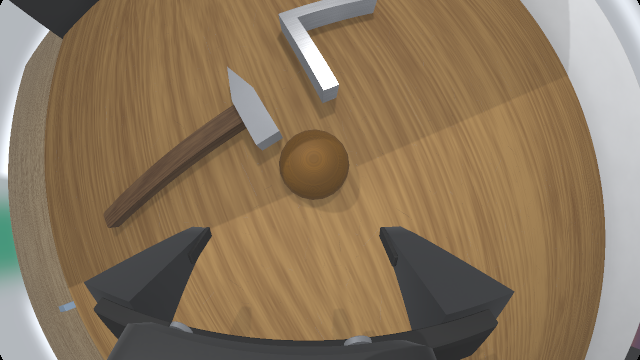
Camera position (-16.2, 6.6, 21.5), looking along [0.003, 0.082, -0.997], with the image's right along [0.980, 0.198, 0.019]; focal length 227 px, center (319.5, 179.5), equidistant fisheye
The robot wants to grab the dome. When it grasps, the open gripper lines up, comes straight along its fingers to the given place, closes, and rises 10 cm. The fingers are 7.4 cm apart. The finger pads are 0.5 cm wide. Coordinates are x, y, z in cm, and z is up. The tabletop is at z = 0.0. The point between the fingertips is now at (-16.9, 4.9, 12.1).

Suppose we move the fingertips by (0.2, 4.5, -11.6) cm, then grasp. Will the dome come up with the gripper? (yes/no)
yes
